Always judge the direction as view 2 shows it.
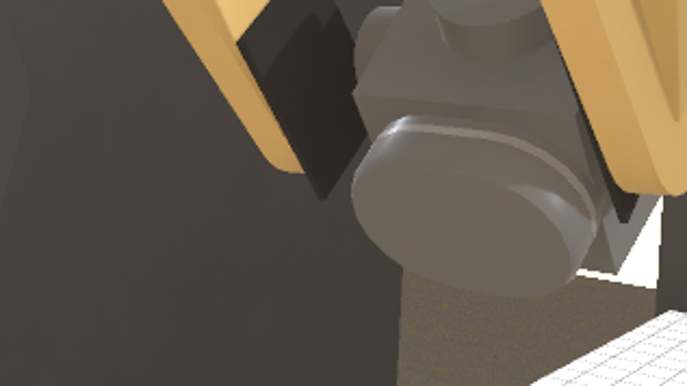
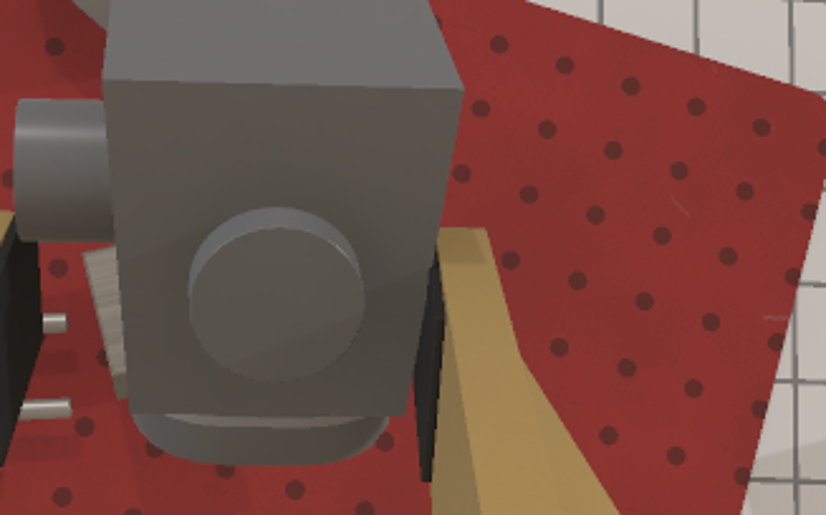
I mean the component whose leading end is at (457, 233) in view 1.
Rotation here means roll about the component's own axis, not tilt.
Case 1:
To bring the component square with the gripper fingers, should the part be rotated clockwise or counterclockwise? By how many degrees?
4° clockwise
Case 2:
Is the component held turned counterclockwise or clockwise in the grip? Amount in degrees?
4° counterclockwise
